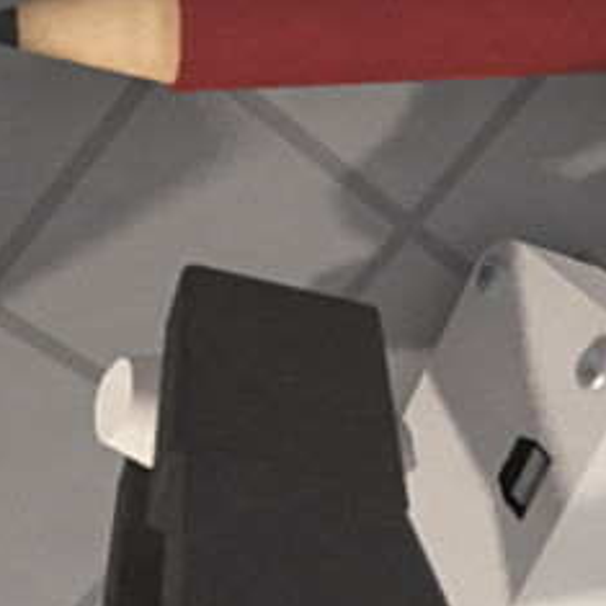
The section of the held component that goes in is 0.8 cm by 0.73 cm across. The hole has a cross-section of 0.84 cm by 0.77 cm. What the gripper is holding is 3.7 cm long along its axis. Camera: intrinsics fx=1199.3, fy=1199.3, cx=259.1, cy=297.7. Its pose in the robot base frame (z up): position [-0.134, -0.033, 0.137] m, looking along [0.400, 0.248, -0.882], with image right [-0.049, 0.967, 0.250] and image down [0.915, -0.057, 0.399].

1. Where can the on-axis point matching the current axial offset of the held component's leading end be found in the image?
[437, 452]
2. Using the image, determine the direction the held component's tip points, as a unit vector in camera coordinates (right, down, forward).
[0.85, 0.21, 0.48]
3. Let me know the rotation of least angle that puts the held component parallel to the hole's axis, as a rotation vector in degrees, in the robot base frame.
[7, -2, 1]
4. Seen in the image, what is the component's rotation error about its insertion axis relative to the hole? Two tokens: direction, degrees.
clockwise 32
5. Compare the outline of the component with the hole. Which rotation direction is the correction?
Counterclockwise
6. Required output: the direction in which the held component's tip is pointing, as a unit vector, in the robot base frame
[0.35, 0.93, -0.12]
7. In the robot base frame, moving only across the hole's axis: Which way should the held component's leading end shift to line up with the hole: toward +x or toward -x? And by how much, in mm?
4.7 mm -x
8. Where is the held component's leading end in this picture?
[393, 453]
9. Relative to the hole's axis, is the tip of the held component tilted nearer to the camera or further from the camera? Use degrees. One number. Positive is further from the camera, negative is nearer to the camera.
+7
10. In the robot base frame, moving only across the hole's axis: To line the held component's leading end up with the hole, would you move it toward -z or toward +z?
+z
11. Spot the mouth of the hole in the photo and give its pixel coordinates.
[522, 473]
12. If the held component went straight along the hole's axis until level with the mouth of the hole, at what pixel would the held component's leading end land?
[474, 472]
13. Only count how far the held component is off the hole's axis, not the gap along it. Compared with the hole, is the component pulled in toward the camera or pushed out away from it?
Pushed out
